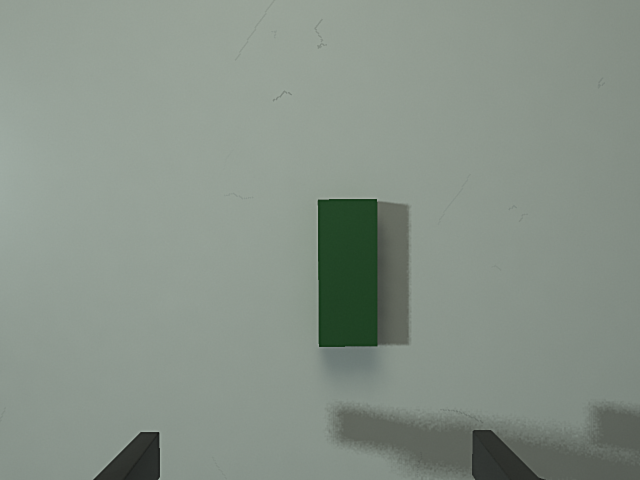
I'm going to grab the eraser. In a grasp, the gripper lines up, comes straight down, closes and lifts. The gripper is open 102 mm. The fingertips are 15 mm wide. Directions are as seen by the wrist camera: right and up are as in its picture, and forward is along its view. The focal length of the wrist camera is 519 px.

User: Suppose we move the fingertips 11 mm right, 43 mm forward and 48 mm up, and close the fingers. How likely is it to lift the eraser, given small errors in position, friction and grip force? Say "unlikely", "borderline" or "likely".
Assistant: borderline

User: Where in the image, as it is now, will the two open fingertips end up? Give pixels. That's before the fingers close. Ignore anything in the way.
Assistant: (218, 293) and (467, 292)

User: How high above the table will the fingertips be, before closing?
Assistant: 12 mm

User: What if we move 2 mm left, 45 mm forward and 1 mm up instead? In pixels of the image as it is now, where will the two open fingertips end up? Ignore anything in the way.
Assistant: (187, 407) and (434, 406)

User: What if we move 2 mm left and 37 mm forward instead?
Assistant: (183, 416) and (440, 414)

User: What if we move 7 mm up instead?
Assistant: (159, 431) and (472, 430)

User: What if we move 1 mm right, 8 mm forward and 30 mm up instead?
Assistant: (171, 357) and (469, 356)

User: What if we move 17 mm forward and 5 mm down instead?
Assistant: (174, 449) and (458, 448)
